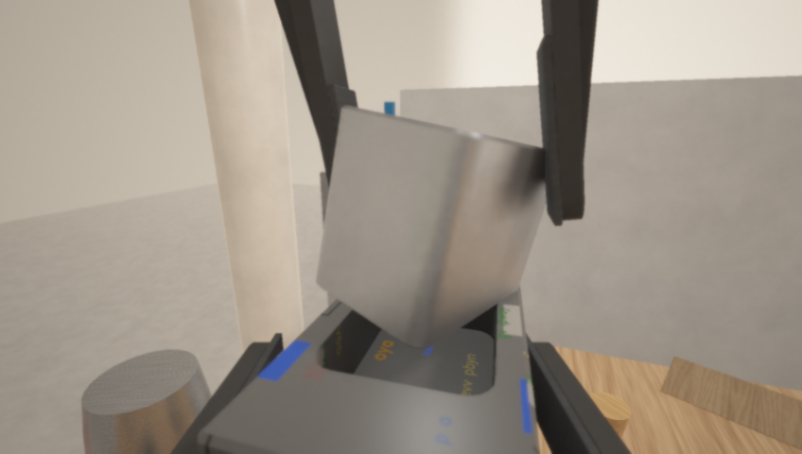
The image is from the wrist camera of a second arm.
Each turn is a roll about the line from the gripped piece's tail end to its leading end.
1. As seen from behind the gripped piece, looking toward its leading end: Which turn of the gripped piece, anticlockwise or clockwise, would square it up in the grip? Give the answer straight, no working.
Anticlockwise
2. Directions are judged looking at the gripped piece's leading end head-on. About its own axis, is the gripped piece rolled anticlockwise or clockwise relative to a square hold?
Anticlockwise
